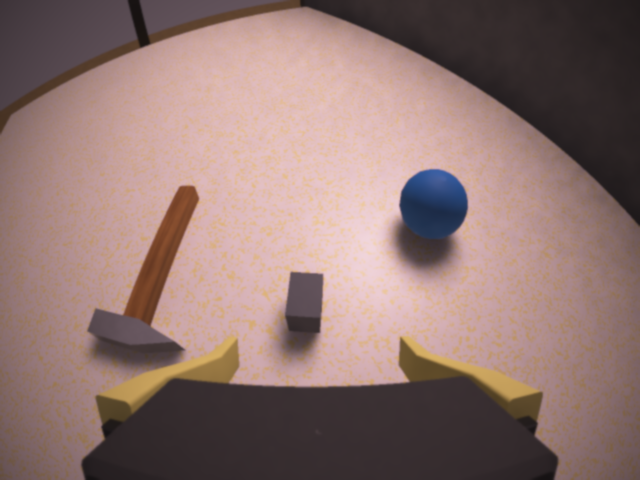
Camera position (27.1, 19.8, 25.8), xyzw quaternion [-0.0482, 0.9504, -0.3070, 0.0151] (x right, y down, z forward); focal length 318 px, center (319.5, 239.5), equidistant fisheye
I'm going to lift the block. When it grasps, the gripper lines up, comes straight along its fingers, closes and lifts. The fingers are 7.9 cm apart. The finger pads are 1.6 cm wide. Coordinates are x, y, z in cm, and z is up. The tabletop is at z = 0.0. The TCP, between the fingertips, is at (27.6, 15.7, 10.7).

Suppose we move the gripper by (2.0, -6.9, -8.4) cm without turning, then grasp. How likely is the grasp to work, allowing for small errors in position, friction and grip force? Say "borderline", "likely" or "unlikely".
likely

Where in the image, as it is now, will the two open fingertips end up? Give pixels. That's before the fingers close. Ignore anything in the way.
(255, 297) and (351, 296)
